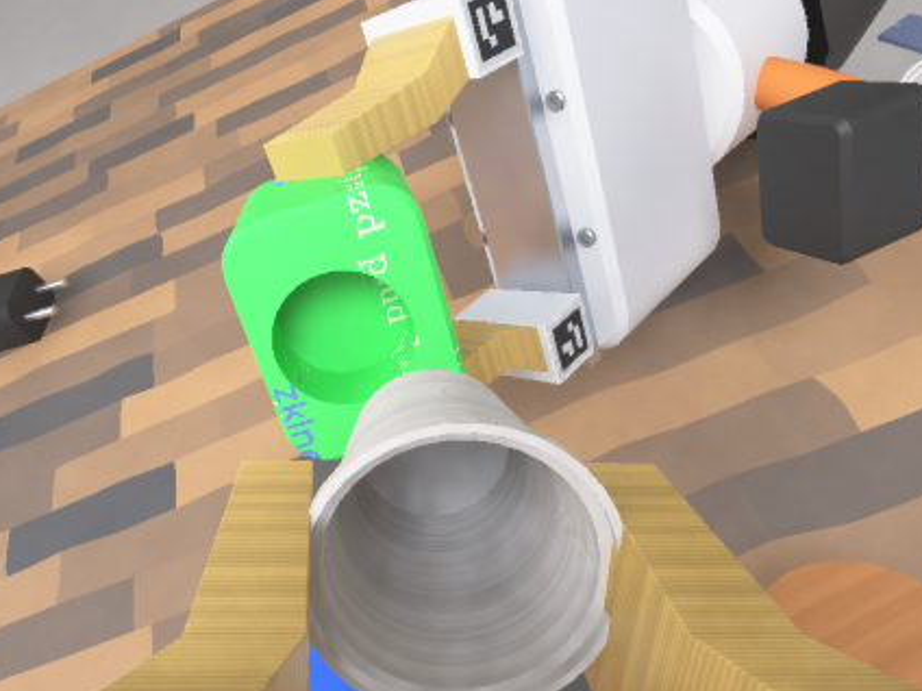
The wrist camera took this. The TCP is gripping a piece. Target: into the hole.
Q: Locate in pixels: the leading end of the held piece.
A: (433, 446)
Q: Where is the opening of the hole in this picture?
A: (343, 339)
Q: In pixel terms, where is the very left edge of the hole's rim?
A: (272, 350)
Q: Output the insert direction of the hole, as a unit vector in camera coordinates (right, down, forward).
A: [-0.04, -0.41, 0.91]
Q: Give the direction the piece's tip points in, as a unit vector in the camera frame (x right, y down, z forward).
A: [0.01, -0.29, 0.96]
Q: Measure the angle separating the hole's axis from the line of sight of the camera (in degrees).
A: 21 deg
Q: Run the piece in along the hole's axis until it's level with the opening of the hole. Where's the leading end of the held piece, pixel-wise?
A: (412, 364)
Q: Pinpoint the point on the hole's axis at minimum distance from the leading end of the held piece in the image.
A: (347, 417)
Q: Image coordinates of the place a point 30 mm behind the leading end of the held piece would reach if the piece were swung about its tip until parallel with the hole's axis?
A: (464, 573)
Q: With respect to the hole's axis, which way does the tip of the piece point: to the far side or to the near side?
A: far side
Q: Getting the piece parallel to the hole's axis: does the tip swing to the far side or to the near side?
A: near side
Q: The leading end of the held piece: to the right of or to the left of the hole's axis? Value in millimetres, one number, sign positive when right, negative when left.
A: 12.0
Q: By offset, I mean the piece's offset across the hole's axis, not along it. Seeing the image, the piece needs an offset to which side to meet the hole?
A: The left
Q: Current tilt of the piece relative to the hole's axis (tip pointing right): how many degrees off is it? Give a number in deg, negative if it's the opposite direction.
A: 2
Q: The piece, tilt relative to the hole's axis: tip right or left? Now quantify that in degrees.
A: right, 2 deg
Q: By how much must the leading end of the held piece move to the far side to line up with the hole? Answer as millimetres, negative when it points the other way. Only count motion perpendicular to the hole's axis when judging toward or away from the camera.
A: -6.9
